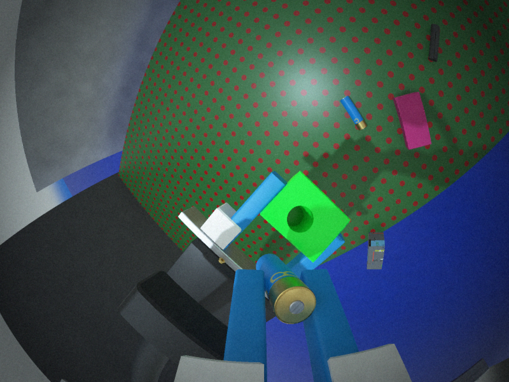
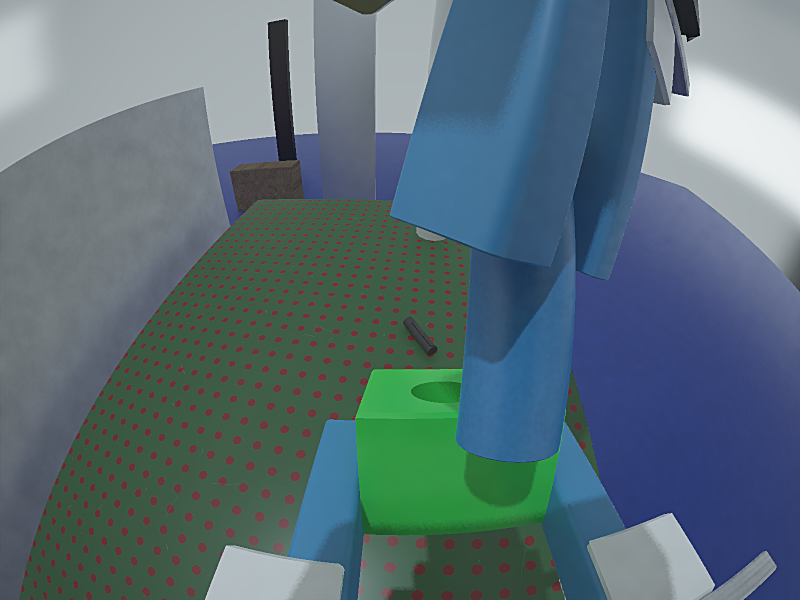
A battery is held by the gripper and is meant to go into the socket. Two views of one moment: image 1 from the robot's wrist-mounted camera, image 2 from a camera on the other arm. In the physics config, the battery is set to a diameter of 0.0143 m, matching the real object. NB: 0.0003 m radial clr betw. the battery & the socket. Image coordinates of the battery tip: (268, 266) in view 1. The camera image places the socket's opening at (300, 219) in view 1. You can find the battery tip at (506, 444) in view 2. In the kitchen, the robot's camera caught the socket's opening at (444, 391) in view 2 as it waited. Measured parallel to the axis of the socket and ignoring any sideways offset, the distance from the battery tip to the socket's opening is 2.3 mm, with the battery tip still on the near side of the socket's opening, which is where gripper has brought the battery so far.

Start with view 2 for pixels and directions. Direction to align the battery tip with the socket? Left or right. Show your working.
Tip at (506, 444), socket at (444, 391)
Gap along the axis ≈ 2.3 mm
Pushed straight in, it lands at (505, 459)
Its miss has a component of 61.9 px right
Scale that way ≈ 5.57 px/mm
Offset = 61.9 / 5.57 = 11.1 mm
=> Left

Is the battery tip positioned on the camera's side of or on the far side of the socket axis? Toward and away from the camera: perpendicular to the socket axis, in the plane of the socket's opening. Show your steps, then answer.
Tip at (506, 444), socket at (444, 391)
Gap along the axis ≈ 2.3 mm
Pushed straight in, it lands at (505, 459)
Its miss has a component of 62.9 px towards the camera
Scale that way ≈ 2.19 px/mm
Offset = 62.9 / 2.19 = 28.7 mm
=> Camera's side

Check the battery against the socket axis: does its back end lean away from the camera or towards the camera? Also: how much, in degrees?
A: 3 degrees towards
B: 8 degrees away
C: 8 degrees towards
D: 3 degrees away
B

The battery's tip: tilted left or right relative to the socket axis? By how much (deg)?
Left, 3 degrees

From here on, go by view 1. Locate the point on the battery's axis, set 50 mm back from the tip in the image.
(296, 306)

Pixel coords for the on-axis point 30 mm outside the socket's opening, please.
(313, 225)

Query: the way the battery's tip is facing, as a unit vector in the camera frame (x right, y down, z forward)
[-0.12, 0.08, 0.99]

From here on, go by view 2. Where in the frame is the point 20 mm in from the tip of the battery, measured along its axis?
(521, 296)

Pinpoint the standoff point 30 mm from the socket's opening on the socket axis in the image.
(446, 254)

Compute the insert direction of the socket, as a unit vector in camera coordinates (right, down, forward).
[0.00, 1.00, 0.06]

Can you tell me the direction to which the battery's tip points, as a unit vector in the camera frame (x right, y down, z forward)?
[-0.08, 0.99, -0.07]

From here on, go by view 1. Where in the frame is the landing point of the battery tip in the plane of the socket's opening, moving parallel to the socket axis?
(268, 264)

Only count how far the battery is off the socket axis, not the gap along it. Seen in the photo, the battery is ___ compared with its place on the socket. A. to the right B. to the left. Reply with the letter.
B

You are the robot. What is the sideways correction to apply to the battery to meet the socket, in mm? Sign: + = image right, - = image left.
+17.1 mm

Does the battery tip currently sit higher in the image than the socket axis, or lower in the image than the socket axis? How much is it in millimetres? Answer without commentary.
Lower, 25.6 mm
